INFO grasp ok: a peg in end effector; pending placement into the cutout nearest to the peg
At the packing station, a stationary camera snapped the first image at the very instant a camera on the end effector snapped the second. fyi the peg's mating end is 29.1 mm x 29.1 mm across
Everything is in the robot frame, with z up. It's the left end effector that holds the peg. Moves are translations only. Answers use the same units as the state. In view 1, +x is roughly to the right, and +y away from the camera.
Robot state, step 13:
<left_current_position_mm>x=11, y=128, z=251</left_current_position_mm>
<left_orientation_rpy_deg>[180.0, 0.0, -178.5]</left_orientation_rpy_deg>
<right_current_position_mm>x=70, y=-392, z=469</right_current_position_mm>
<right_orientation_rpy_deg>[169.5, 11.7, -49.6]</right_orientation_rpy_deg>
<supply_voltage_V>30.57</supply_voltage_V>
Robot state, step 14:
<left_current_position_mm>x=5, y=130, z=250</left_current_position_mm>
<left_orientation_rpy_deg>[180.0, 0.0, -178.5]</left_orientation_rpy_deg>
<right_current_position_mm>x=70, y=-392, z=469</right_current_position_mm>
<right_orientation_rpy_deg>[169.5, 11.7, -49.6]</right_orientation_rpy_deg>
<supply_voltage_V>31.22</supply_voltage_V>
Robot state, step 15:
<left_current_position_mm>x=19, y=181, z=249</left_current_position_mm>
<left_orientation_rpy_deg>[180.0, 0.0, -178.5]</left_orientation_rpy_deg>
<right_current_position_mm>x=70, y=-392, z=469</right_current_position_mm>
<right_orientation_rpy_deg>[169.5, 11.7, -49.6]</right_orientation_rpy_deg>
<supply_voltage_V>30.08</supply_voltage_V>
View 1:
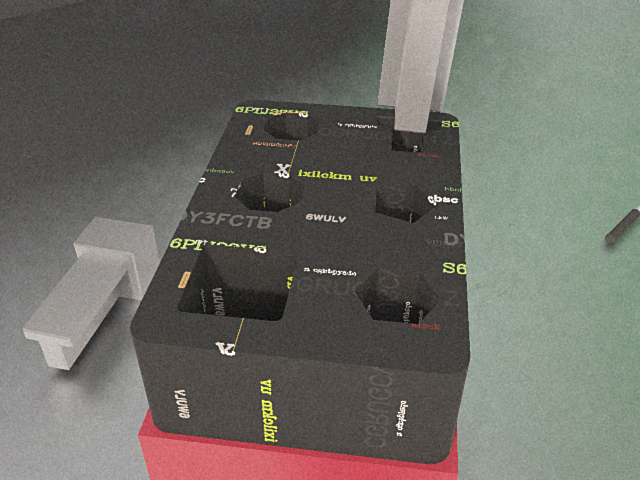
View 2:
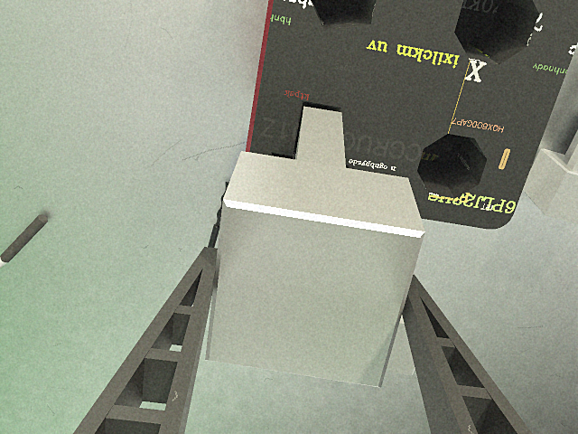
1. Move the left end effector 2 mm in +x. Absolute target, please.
x=21, y=181, z=249
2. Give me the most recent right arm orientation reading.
[169.5, 11.7, -49.6]
